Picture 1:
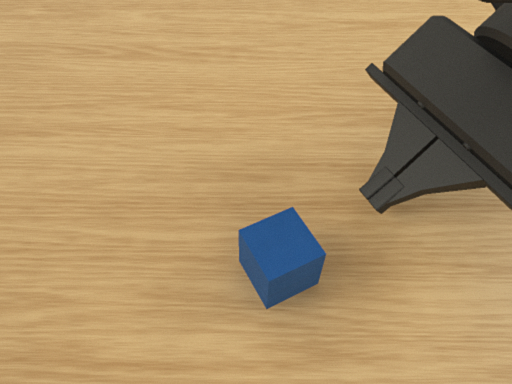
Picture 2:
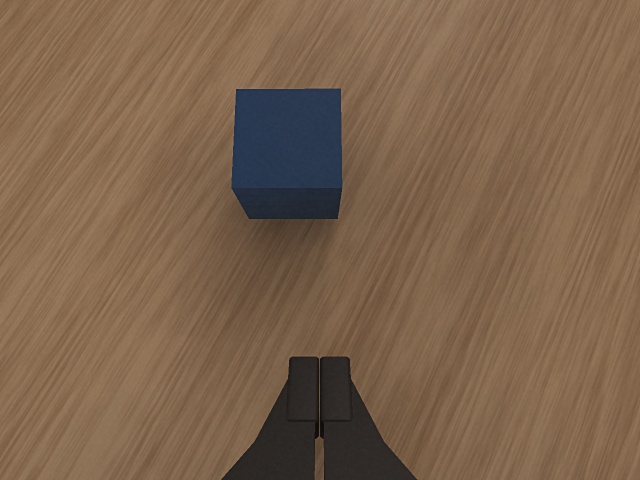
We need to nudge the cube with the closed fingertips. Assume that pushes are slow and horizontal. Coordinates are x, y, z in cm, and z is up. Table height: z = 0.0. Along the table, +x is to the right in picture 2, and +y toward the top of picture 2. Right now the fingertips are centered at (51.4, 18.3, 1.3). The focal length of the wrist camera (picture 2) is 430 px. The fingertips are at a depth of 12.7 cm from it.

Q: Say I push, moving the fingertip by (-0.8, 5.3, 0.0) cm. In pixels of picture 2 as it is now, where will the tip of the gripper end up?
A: (294, 194)

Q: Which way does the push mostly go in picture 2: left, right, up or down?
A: up

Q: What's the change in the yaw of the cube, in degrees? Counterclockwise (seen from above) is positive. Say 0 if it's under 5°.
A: 0
